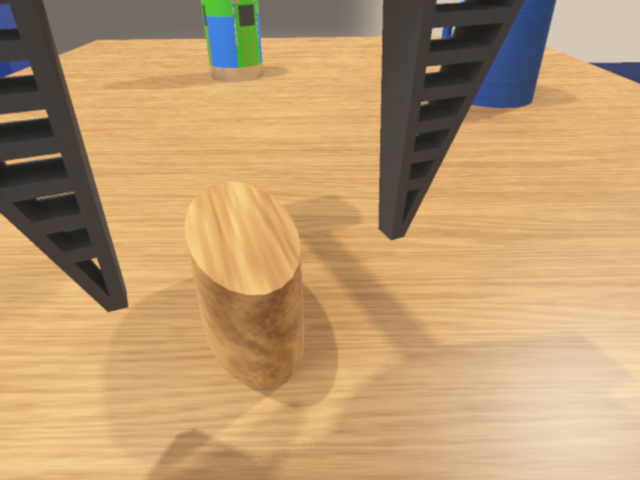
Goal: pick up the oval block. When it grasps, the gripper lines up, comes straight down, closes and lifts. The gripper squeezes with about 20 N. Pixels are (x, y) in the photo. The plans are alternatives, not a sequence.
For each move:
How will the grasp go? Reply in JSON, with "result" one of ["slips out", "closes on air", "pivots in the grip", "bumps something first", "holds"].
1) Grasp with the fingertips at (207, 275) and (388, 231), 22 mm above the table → {"result": "bumps something first"}
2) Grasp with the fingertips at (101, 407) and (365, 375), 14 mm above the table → {"result": "closes on air"}
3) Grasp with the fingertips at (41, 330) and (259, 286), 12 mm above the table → {"result": "bumps something first"}
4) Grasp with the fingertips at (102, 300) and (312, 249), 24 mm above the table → {"result": "holds"}
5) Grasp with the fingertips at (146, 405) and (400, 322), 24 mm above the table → {"result": "closes on air"}
